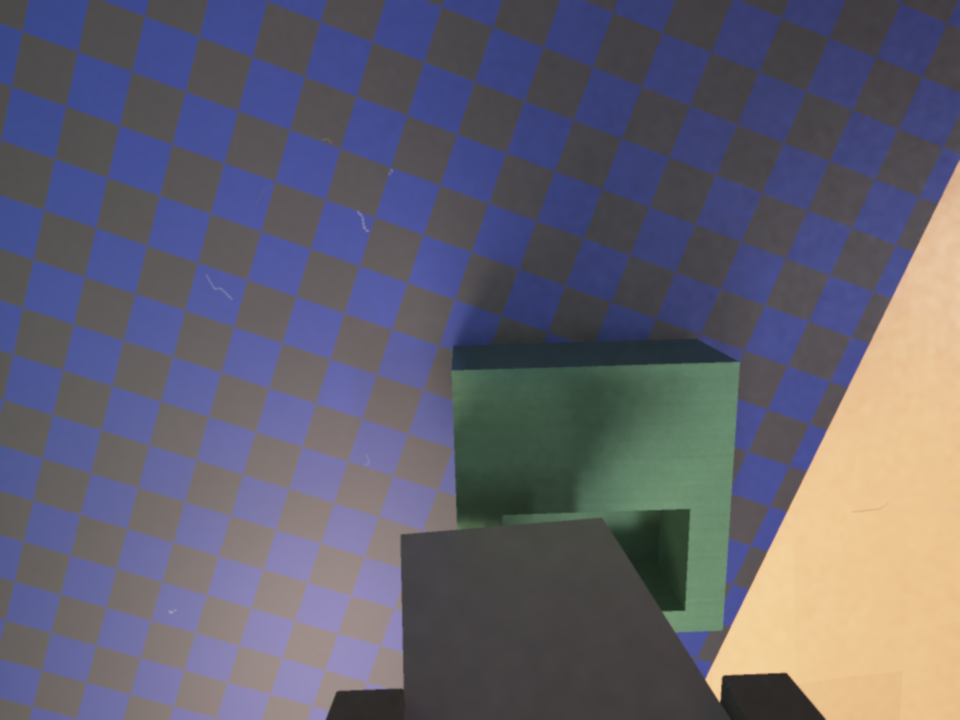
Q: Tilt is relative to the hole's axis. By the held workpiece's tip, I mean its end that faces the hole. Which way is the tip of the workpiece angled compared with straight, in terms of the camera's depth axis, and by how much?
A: Toward the camera, 3.4°

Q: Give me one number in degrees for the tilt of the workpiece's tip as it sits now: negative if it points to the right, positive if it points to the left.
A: +5.0°

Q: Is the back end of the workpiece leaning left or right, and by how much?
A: Right, 5.0°

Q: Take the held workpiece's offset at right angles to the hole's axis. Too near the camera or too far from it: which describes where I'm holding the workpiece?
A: Too near the camera.

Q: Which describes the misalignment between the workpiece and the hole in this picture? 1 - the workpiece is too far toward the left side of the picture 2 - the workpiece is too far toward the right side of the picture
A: 1

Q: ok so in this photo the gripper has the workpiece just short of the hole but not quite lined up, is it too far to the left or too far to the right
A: too far to the left
